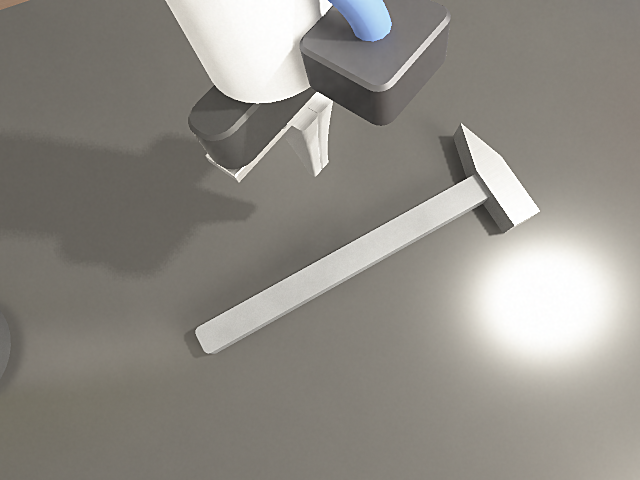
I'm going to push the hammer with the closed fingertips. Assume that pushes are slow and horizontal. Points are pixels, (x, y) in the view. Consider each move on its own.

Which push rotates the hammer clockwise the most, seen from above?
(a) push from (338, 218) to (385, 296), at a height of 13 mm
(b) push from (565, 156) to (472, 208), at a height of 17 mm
(b)

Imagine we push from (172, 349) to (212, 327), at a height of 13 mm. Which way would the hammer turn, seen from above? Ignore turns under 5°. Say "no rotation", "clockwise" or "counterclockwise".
no rotation

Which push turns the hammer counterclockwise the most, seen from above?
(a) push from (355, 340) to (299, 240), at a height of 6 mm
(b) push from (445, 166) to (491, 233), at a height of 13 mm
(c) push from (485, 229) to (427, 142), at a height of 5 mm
(b)
